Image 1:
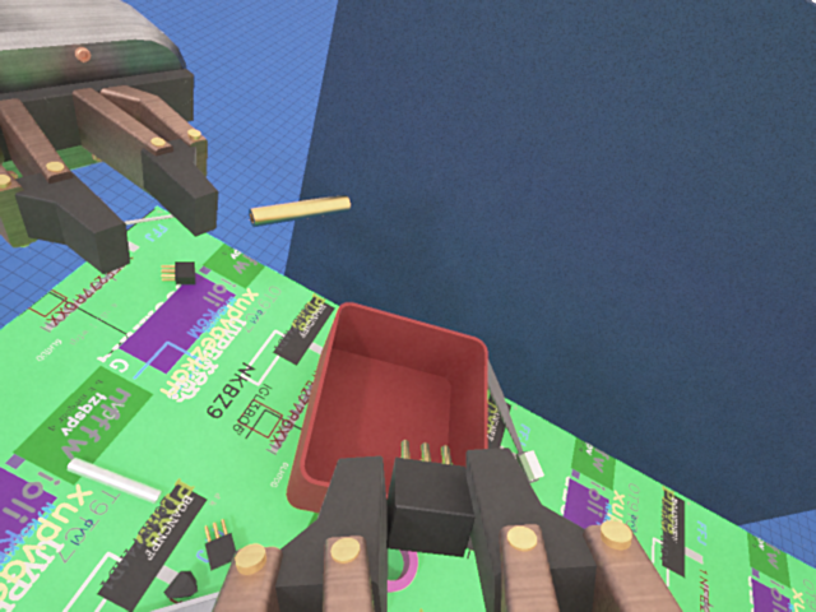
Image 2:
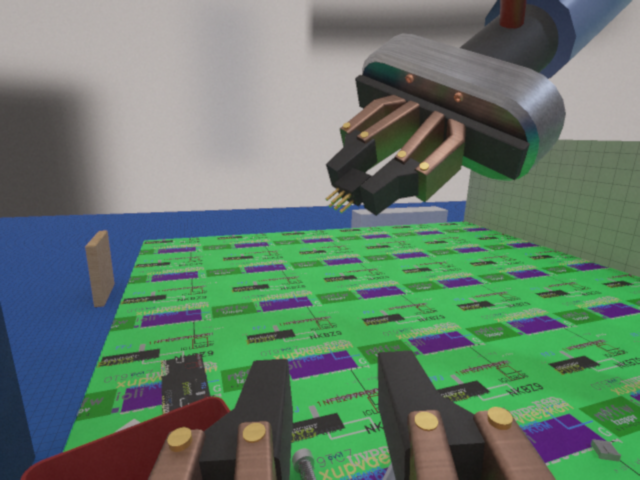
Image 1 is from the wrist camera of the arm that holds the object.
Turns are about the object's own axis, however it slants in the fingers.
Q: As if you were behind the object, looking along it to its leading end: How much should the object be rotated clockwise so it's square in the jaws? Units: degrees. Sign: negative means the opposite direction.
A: -13
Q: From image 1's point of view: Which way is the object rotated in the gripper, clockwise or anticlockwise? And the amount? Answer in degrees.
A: 13° clockwise
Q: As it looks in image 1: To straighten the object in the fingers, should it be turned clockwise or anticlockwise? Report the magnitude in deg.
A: 13° anticlockwise
